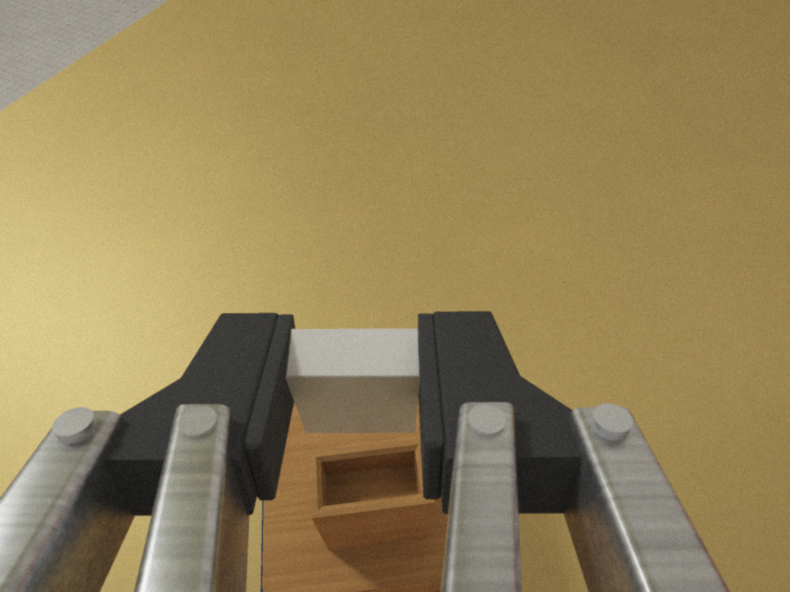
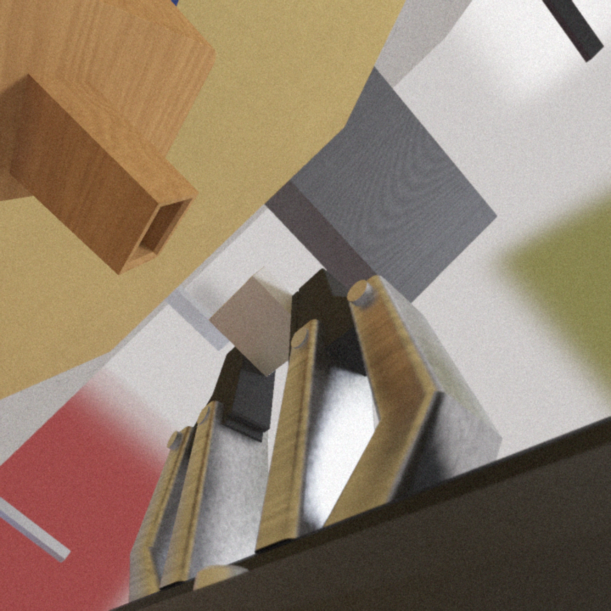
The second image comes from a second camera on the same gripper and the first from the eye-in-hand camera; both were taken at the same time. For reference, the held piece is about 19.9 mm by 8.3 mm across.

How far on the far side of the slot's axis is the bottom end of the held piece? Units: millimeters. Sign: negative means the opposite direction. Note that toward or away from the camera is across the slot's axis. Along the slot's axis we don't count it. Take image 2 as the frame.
+3.4

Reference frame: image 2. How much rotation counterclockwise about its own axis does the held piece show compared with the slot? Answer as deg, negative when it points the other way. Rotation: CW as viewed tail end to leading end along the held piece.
-6.8

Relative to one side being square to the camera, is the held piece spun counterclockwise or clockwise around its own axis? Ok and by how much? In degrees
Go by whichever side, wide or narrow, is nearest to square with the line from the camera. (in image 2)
counterclockwise, 33.8°

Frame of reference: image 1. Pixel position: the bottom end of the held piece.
(361, 411)

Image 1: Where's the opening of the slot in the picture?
(370, 476)

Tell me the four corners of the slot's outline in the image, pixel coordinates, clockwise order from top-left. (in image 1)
(320, 460), (415, 449), (421, 492), (322, 505)

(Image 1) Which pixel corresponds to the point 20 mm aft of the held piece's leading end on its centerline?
(355, 361)

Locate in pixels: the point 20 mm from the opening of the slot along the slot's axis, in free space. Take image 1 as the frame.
(365, 443)

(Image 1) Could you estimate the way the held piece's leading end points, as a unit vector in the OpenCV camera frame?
[0.00, 0.57, 0.82]

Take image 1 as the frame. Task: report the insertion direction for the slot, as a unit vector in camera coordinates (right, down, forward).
[0.01, 0.58, 0.82]

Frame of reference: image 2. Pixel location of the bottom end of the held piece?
(236, 293)

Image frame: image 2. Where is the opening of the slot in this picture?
(158, 234)

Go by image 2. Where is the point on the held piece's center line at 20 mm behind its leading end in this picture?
(286, 344)

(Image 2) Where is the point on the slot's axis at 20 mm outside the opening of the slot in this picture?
(216, 291)

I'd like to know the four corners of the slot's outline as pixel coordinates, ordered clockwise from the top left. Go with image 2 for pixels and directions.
(161, 209), (189, 201), (155, 254), (128, 266)

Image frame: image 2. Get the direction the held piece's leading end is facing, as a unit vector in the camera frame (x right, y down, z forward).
[-0.69, -0.72, -0.13]

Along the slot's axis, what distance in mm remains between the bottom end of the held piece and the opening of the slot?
23.7 mm

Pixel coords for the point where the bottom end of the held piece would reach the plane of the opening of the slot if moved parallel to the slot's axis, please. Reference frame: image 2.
(171, 229)

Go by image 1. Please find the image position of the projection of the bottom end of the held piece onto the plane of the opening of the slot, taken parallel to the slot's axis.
(367, 454)

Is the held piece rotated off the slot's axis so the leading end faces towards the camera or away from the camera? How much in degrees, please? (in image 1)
away, 0.4°
